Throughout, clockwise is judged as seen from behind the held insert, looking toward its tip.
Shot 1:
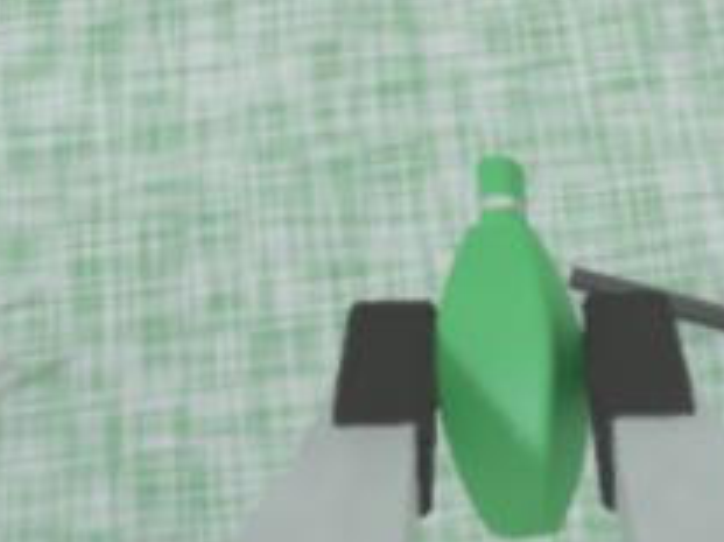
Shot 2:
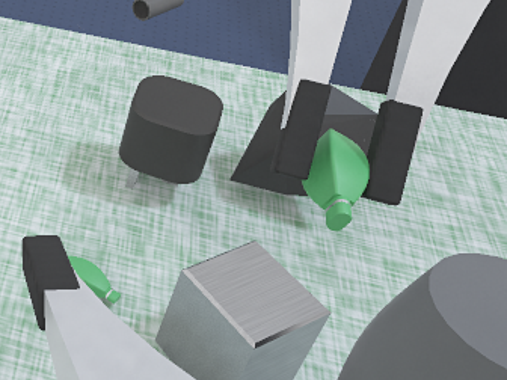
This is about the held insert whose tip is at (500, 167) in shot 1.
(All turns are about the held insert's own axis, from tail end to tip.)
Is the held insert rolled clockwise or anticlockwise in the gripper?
Anticlockwise
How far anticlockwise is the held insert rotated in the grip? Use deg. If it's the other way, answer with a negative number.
+18
